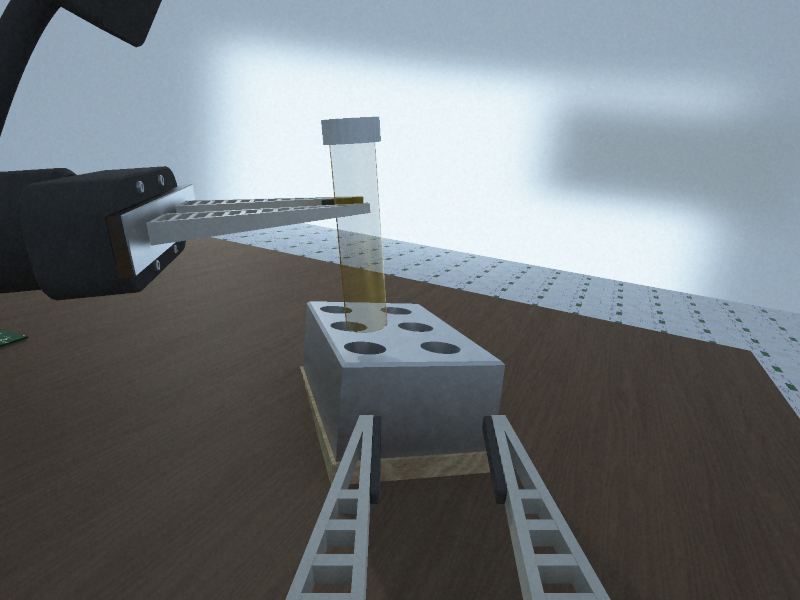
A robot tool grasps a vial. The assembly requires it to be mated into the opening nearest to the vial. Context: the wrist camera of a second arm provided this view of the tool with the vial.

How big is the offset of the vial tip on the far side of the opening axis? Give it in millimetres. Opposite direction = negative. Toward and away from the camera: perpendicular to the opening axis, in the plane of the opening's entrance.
2.0

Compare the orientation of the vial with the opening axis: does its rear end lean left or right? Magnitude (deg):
Left, 9°

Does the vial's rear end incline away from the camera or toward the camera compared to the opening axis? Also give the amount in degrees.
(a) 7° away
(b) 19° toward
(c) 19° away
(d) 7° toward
d

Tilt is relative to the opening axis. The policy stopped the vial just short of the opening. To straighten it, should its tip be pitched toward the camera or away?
Its tip should be pitched toward the camera.
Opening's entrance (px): (365, 347)
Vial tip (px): (366, 325)
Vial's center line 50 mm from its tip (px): (359, 233)
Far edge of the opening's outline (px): (365, 341)
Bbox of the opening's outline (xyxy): [343, 341, 386, 354]
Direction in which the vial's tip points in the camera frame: [0.06, 0.95, 0.31]
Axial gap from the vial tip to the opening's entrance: 11.6 mm
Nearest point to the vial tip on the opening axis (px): (366, 326)
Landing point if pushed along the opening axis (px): (365, 346)
